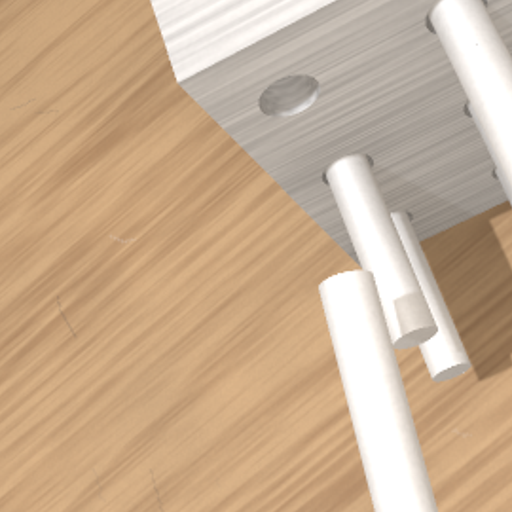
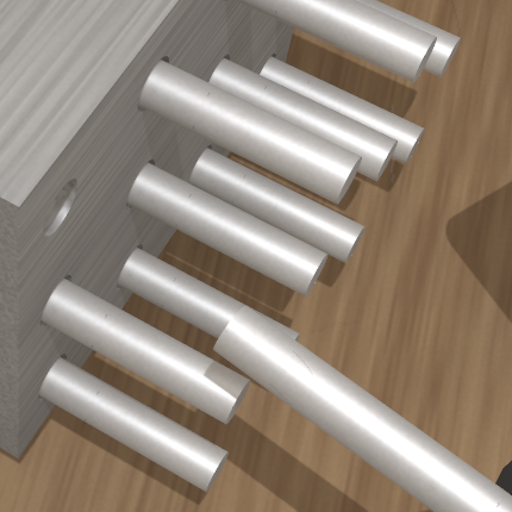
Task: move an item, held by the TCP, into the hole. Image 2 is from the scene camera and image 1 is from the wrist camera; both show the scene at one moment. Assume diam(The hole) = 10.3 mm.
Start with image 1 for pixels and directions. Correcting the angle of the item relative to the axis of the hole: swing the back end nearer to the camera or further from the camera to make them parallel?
Nearer
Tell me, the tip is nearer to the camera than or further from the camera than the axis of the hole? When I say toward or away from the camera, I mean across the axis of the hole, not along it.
Further
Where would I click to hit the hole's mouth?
(289, 96)
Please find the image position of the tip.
(345, 281)
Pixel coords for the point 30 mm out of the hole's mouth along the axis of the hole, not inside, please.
(352, 257)
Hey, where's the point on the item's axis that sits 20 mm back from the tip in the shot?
(380, 411)
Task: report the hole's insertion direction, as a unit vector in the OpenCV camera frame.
[-0.34, -0.85, 0.40]
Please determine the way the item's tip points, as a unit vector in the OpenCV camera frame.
[-0.25, -0.91, 0.32]
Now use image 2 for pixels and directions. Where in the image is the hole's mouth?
(60, 208)
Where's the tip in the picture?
(230, 327)
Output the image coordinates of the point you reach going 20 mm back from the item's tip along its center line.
(341, 408)
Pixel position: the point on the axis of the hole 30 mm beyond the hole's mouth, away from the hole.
(231, 298)
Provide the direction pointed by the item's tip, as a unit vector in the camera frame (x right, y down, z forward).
[-0.77, -0.57, 0.29]
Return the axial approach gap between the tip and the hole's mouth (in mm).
31.7
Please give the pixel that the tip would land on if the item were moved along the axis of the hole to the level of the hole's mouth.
(50, 231)
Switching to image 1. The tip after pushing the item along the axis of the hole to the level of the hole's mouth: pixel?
(281, 112)
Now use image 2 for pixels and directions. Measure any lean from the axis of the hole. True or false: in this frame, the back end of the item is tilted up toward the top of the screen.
False
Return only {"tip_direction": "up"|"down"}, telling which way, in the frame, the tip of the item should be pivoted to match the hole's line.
{"tip_direction": "down"}
